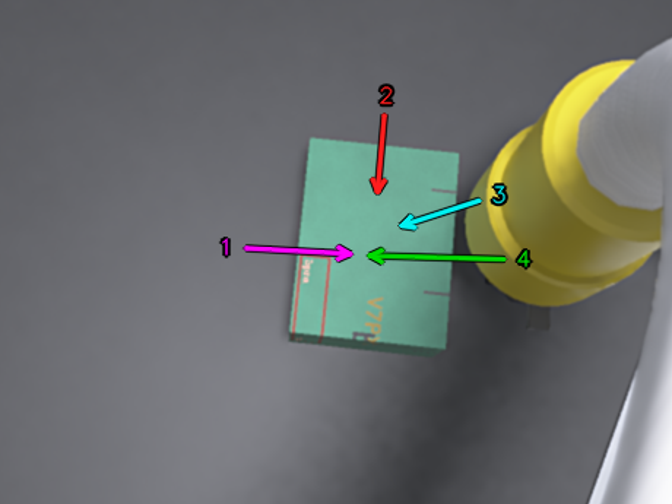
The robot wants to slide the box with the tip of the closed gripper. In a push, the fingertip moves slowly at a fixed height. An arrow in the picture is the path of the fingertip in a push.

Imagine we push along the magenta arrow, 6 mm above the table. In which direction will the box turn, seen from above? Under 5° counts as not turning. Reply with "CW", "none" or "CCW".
none

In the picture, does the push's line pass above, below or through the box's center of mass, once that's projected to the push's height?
Through it

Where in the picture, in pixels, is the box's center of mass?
(371, 249)

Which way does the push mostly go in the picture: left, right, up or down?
right
